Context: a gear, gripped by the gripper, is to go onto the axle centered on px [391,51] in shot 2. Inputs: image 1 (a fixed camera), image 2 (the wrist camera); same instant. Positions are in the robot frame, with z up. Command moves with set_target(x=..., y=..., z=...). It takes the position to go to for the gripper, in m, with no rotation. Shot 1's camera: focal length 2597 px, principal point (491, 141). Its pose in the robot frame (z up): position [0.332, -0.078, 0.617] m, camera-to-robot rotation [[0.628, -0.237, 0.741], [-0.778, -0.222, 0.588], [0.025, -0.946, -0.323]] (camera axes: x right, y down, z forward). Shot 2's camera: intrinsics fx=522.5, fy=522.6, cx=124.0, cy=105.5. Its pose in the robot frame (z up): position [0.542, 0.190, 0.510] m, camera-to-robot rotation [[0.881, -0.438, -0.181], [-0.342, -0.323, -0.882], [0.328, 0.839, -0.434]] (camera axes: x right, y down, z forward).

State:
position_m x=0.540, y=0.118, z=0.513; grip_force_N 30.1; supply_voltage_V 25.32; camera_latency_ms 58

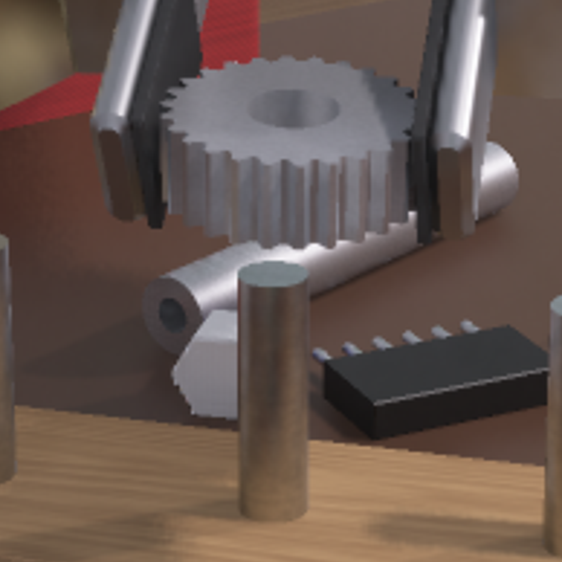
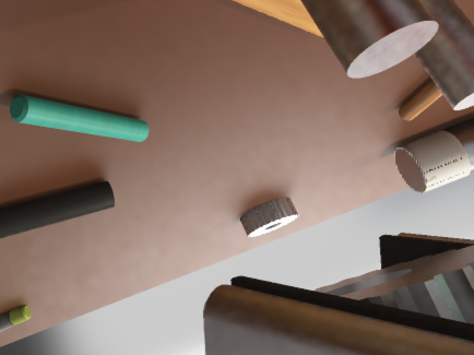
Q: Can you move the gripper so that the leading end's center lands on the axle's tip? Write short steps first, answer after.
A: Now at x=0.540, y=0.118, z=0.513
Move by x=0.012, y=0.015, z=-0.018
x: 0.540 + 0.012 = 0.552
y: 0.118 + 0.015 = 0.133
z: 0.513 - 0.018 = 0.495
So: set_target(x=0.552, y=0.133, z=0.495)
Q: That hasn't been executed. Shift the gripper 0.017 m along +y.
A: set_target(x=0.540, y=0.135, z=0.513)
